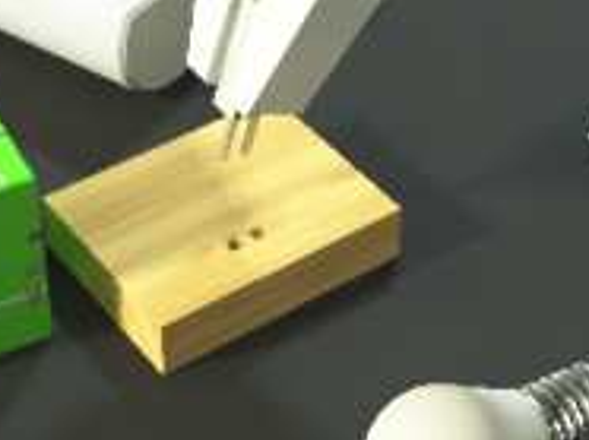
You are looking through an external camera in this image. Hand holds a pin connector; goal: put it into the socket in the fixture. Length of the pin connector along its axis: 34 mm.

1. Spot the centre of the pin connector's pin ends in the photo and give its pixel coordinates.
(232, 157)
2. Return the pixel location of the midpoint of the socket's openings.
(246, 238)
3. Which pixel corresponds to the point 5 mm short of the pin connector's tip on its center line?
(239, 135)
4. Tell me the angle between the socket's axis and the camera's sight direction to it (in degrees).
48
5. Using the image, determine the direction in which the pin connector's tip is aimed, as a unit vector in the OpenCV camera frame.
[-0.26, 0.85, 0.45]
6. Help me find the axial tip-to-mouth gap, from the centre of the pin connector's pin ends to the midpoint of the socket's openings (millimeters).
12.0
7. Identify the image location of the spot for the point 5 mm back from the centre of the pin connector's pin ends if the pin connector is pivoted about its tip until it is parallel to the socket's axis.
(232, 136)
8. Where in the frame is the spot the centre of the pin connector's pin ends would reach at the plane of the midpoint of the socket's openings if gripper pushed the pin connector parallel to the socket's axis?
(234, 205)
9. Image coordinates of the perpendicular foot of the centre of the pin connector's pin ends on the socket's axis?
(245, 189)
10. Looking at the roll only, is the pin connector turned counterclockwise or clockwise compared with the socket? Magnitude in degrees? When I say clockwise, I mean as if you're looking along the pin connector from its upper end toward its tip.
Unclear from this view: somewhere between 16 deg clockwise and 16 deg counterclockwise. A closer look or another angle would help.
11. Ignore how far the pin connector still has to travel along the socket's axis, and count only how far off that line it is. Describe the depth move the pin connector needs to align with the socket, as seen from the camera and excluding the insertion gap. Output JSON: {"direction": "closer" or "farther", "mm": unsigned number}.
{"direction": "closer", "mm": 9.3}
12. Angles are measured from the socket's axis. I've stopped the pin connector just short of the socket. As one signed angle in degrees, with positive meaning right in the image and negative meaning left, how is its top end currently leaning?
15°
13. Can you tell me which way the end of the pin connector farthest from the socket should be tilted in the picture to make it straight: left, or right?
Left
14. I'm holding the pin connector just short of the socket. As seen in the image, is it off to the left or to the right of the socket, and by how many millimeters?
To the left, 2.1 mm
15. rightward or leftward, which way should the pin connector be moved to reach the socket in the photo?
rightward
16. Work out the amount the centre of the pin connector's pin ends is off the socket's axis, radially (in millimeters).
9.5
